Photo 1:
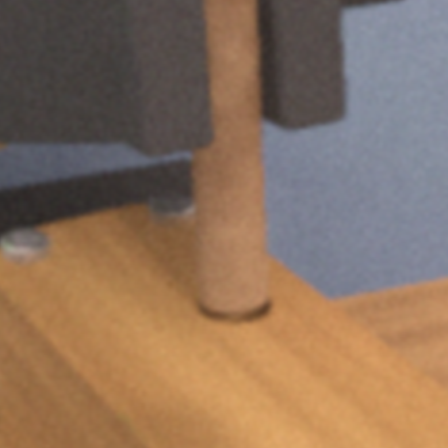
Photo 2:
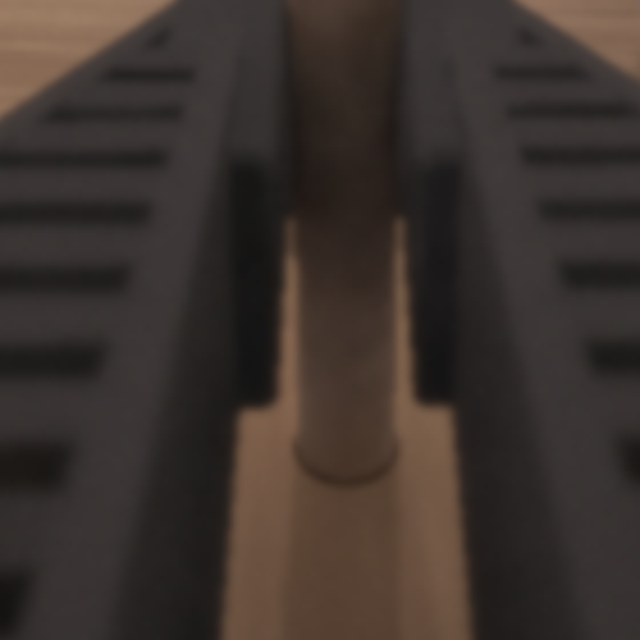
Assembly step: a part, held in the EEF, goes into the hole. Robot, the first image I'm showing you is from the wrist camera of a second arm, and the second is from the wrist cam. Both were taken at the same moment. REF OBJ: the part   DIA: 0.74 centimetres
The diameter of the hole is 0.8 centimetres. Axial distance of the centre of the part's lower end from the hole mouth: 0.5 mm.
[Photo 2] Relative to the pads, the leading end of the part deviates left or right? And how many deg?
0°
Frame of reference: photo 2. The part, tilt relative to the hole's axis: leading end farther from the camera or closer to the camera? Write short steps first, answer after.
If it were straight, the part would be seen about 51° from end-on
It's seen about 44° from end-on
Its top leans 51 - 44 = 7° closer to the camera, so its leading end points farther from the camera
=> farther
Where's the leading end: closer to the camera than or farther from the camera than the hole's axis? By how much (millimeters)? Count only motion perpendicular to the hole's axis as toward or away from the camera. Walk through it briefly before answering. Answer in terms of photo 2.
Photo 2: leading end at [346, 440], hole at [346, 445]
Photo 1: leading end at [234, 301], hole at [234, 305]
Let g be the gap along the axis, d the offset away from photo 2's camera, and s the offset to the right in photo 2
s ≈ 0.0 mm
In photo 2 it looks 0.3 mm out along the axis: 0.77 g + 0.63 d = 0.3
In photo 1 it looks 0.5 mm out along the axis: 0.87 g - 0.45 d - 0.22 s = 0.5
Solving: g = 0.5 mm, d = -0.1 mm
=> 0.1 mm closer
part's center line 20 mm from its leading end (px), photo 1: [225, 124]
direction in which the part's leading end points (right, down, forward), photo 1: [0.06, 0.97, 0.23]
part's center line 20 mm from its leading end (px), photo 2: [345, 206]
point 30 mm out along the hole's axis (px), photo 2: [345, 62]
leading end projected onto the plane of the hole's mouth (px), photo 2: [346, 446]
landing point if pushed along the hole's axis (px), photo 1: [234, 304]
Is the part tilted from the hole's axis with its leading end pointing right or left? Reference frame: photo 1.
right
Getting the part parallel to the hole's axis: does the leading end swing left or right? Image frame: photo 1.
left
